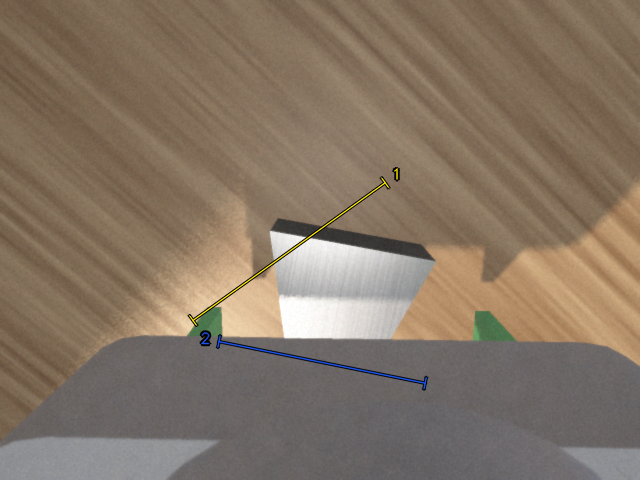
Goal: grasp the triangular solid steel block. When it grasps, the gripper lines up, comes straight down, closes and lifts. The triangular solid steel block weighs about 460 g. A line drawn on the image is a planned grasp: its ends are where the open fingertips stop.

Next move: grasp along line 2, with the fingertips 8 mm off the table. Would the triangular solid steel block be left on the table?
No.
